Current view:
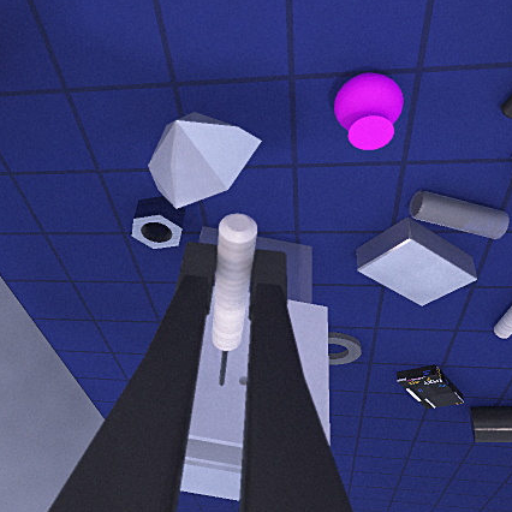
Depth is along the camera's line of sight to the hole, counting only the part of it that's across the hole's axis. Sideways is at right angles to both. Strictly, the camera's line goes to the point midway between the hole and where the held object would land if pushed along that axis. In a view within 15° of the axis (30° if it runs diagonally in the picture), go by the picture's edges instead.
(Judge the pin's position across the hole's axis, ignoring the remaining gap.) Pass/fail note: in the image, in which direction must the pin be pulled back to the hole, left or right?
Right
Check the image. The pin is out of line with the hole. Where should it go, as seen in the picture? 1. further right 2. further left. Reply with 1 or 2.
1
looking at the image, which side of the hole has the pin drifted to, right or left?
left
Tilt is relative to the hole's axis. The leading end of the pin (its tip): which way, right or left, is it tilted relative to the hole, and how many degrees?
Right, 7°
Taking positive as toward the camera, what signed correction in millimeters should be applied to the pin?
-7.8 mm
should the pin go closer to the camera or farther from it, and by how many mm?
farther from the camera, 7.8 mm
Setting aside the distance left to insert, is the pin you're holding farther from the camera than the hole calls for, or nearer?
Nearer
